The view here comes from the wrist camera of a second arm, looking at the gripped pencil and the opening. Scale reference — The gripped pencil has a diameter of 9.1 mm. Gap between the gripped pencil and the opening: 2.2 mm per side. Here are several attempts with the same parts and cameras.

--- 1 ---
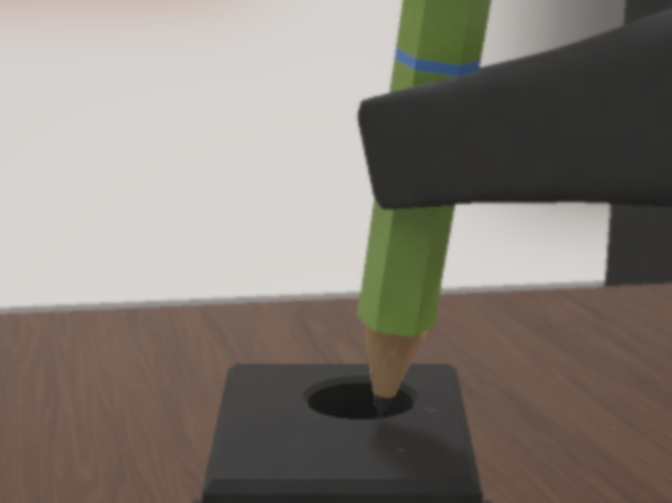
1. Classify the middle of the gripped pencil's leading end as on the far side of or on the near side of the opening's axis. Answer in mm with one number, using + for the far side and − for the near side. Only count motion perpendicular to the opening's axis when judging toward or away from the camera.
-8.0
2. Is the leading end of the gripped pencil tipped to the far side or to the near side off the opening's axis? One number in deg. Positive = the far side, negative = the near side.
4
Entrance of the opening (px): [360, 396]
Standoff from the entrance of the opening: 0.9 mm

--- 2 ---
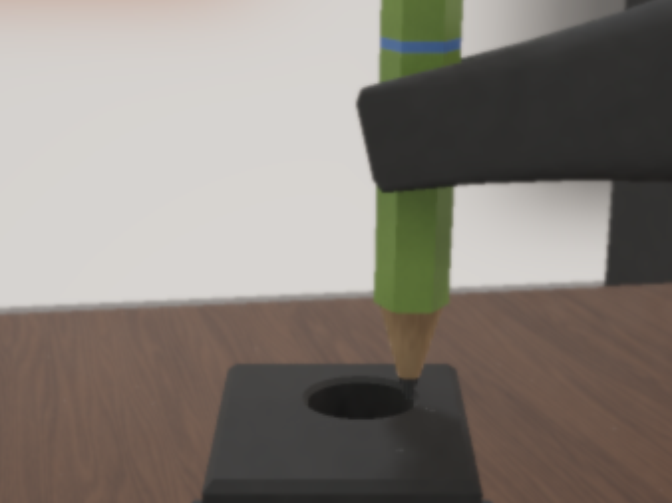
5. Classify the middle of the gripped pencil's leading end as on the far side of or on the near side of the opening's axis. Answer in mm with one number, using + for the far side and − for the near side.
-2.5
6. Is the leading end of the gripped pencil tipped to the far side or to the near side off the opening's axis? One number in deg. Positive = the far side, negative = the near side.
0
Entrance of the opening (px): [360, 396]
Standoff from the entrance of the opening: 0.9 mm

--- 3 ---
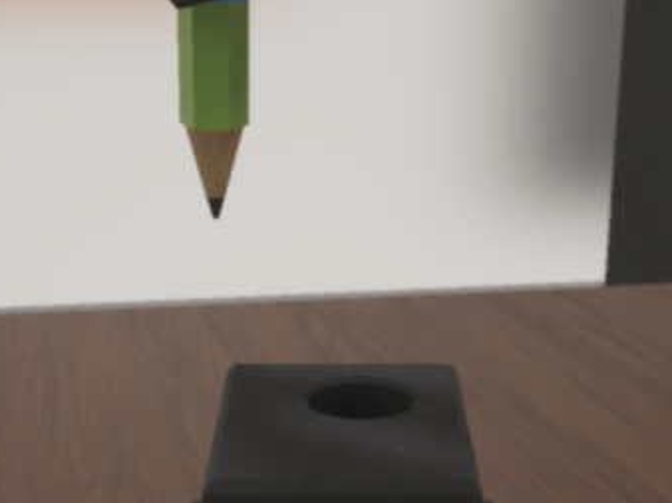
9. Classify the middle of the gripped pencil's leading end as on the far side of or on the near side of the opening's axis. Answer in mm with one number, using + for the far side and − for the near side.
20.8
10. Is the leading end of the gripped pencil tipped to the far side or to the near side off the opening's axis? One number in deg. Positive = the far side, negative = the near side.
0
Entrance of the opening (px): [360, 396]
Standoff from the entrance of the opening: 17.5 mm

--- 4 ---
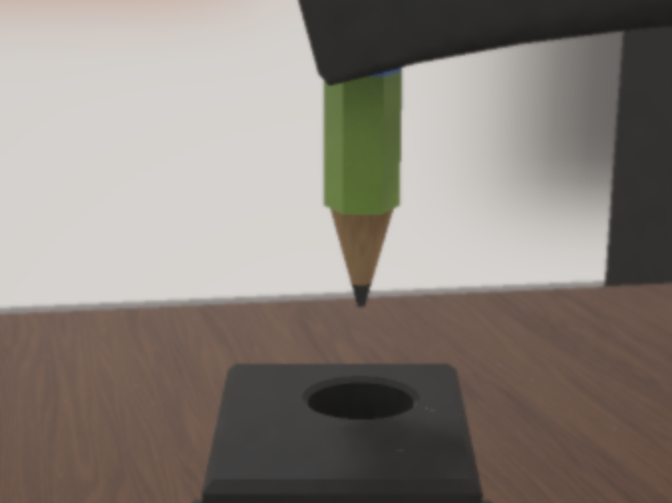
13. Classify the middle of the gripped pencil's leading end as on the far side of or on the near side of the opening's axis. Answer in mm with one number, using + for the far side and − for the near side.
0.0
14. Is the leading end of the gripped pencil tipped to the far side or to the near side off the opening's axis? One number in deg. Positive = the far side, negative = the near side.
0
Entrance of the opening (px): [360, 396]
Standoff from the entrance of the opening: 11.8 mm

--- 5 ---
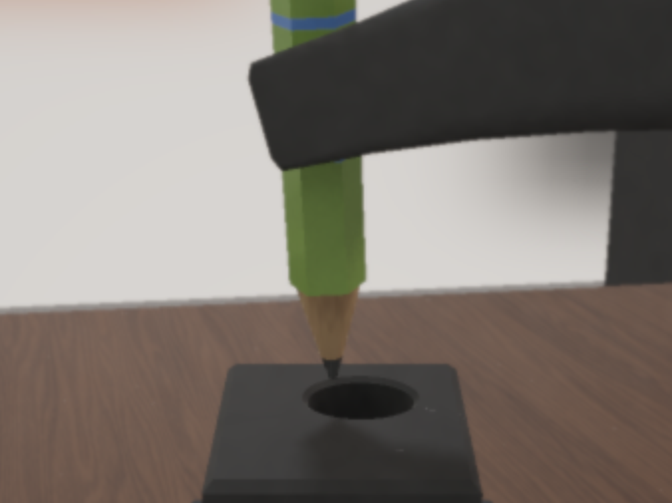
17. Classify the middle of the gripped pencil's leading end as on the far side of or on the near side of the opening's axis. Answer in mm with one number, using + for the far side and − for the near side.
-5.4
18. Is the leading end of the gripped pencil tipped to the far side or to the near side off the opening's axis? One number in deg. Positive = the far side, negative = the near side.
5
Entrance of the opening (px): [360, 396]
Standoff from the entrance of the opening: 4.6 mm

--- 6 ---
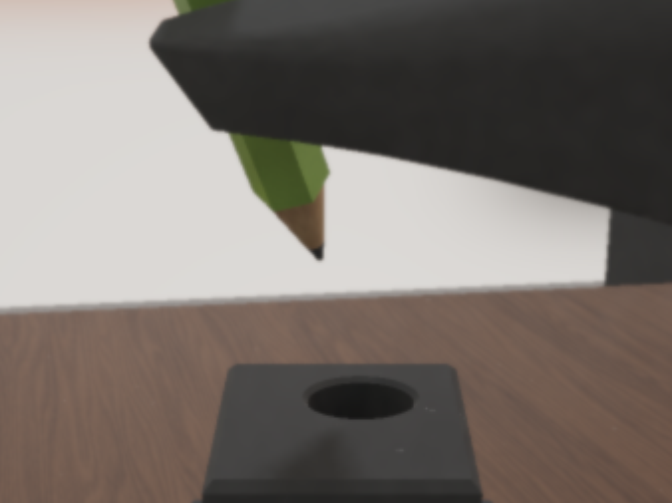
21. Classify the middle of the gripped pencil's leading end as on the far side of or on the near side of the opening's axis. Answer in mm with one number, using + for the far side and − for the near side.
-2.7
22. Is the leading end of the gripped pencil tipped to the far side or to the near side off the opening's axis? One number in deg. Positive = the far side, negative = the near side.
30
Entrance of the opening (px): [360, 396]
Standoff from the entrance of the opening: 18.5 mm

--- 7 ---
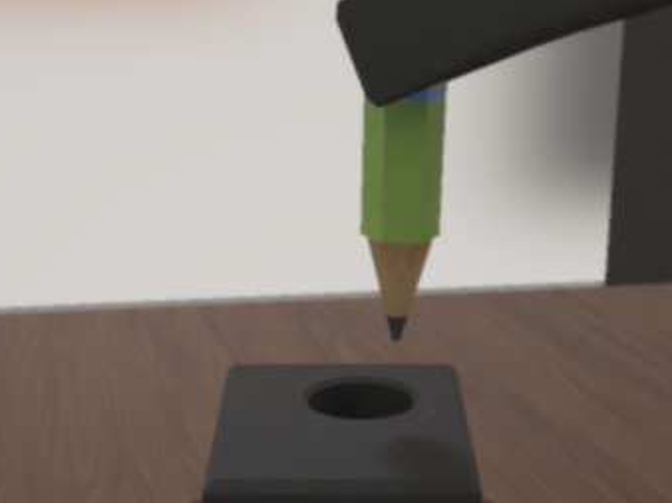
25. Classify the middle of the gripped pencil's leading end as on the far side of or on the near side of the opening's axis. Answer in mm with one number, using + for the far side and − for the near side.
-7.9
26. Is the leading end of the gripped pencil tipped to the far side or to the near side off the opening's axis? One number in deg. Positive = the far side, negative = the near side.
-2
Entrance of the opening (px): [360, 396]
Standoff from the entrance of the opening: 10.4 mm
